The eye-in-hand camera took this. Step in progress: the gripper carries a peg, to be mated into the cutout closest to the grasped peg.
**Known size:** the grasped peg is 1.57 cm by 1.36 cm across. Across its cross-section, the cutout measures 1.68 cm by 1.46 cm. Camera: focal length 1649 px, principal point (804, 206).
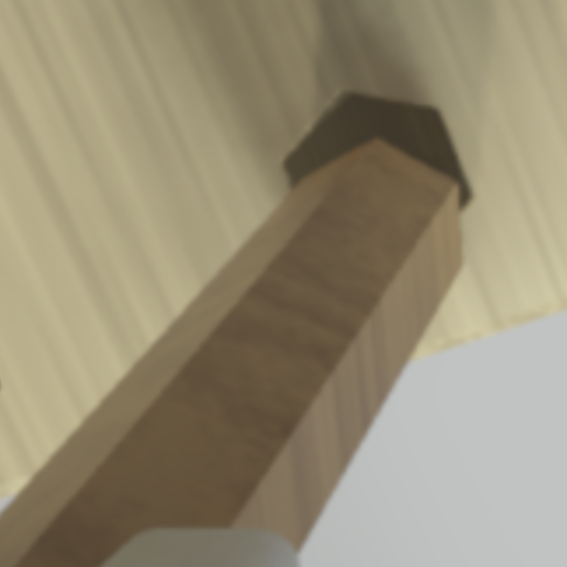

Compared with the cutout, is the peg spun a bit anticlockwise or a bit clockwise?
clockwise
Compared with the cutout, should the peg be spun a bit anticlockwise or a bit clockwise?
anticlockwise
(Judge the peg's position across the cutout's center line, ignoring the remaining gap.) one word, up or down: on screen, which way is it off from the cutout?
down
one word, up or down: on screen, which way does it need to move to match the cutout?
up
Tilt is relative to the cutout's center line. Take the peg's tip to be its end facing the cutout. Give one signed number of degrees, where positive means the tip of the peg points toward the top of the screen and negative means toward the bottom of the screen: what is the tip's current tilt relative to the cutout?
6.9
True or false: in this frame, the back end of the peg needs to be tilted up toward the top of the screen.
True
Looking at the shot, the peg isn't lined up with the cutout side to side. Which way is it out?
Right
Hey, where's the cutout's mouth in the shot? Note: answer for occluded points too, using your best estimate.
(377, 179)
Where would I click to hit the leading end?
(383, 222)
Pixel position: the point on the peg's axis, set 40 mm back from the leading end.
(215, 454)
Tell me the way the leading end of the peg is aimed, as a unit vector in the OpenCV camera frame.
[0.04, -0.37, 0.93]
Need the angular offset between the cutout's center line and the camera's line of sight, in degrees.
17.0°
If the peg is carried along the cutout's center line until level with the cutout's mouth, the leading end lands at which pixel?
(388, 215)
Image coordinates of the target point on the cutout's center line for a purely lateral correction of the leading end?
(372, 186)
